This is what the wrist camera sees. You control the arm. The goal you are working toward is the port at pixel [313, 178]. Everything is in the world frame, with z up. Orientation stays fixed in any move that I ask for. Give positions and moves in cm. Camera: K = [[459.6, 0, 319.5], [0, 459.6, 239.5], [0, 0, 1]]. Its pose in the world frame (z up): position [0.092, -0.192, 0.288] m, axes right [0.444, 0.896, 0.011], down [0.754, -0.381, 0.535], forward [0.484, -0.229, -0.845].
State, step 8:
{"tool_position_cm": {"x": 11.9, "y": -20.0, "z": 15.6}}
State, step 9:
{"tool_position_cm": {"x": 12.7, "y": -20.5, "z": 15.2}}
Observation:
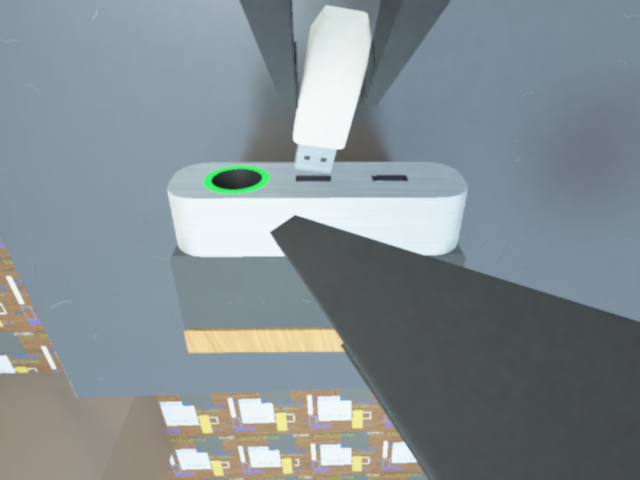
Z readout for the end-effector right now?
15.2
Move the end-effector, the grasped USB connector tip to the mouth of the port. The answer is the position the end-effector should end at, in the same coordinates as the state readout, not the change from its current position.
{"x": 13.5, "y": -20.9, "z": 14.1}
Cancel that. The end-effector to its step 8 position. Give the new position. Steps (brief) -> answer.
Now at {"x": 12.7, "y": -20.5, "z": 15.2}
Move by {"x": -0.8, "y": 0.5, "z": 0.4}
x: 12.7 - 0.8 = 11.9
y: -20.5 + 0.5 = -20.0
z: 15.2 + 0.4 = 15.6
Answer: {"x": 11.9, "y": -20.0, "z": 15.6}
